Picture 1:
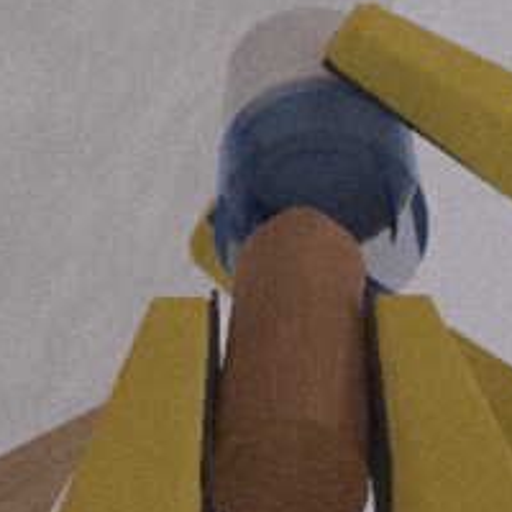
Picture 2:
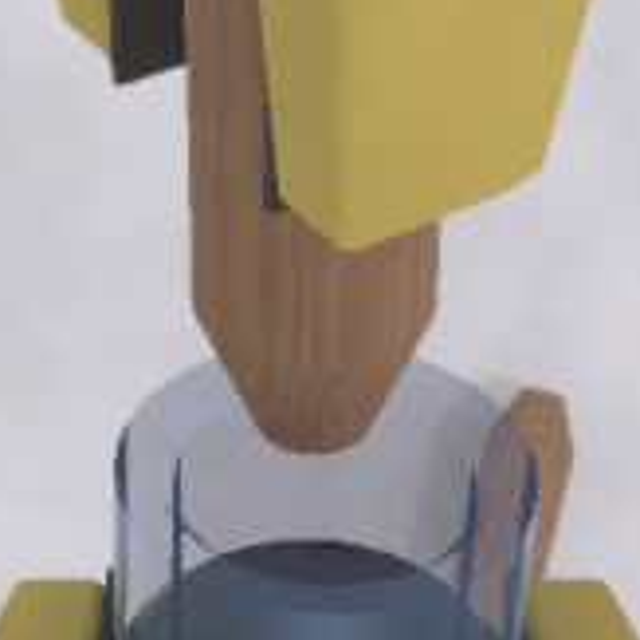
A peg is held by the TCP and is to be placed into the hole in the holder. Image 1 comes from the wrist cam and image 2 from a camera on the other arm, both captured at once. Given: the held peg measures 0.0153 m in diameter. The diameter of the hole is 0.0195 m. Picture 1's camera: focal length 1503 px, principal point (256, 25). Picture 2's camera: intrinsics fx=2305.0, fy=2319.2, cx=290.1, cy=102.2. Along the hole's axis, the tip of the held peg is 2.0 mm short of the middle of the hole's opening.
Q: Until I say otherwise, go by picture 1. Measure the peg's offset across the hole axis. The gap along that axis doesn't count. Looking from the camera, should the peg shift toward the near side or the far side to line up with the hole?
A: Far side
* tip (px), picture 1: (303, 233)
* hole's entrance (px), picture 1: (321, 229)
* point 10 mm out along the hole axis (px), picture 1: (323, 269)
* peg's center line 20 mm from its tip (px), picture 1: (297, 321)
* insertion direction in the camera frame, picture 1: [0.01, -0.35, 0.94]
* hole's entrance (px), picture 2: (326, 466)
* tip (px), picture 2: (313, 419)
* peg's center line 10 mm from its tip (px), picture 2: (314, 286)
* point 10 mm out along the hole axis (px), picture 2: (333, 337)
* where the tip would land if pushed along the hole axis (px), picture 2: (312, 444)
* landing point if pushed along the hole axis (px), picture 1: (302, 225)
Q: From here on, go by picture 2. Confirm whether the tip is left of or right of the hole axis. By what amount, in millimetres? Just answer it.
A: 1.0 mm left
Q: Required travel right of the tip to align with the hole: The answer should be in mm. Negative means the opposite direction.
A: +1.0
